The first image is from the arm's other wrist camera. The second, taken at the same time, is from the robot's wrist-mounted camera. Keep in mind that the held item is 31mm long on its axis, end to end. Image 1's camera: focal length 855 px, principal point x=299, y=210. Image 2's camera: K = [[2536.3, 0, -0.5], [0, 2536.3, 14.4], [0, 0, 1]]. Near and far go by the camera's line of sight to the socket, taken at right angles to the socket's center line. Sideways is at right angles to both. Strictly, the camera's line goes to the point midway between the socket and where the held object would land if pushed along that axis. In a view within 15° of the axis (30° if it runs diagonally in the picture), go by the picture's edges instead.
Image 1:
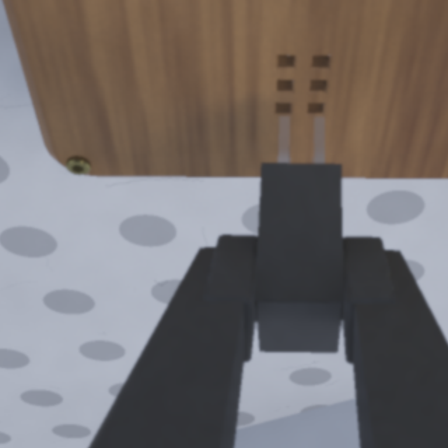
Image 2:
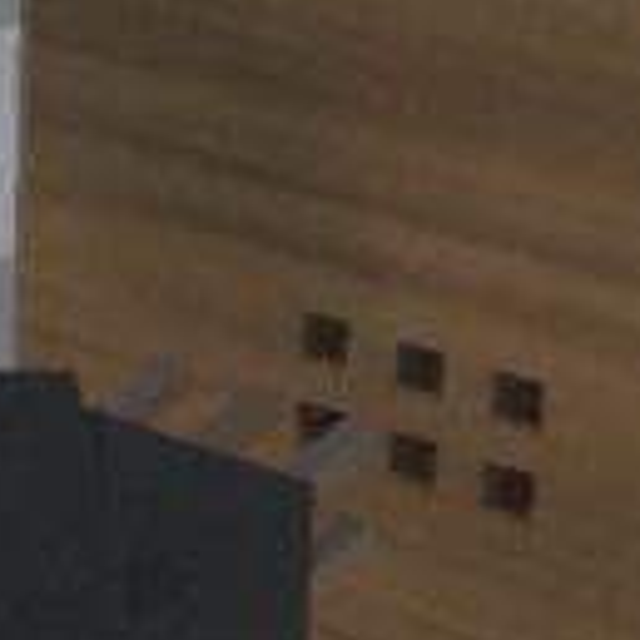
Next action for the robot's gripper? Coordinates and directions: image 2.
Tilt the held item's tail end 4° right, pivoting on its tip. Twist it 3° clockwise, as seen from its tail end. Shift the held item 4 mm right and 3 mm towards the camera. Then slide it straight in.
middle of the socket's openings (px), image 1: x=301, y=86
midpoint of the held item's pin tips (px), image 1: x=301, y=140
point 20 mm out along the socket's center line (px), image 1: x=306, y=191
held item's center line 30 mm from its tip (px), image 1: x=299, y=320
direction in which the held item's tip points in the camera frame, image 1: [0.01, -0.84, 0.54]
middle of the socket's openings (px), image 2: x=413, y=415
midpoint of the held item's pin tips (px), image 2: x=266, y=451
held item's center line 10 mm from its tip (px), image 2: x=152, y=539
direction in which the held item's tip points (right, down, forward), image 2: [0.59, -0.26, 0.76]
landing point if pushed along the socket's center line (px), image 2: x=330, y=389
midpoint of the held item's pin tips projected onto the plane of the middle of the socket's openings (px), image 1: x=300, y=107
